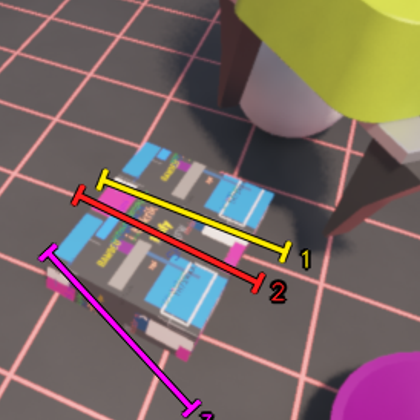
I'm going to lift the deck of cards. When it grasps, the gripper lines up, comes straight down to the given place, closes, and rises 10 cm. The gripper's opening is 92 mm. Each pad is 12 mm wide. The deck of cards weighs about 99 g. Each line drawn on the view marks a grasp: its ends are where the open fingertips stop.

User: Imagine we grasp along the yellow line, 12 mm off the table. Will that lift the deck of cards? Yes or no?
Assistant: Yes
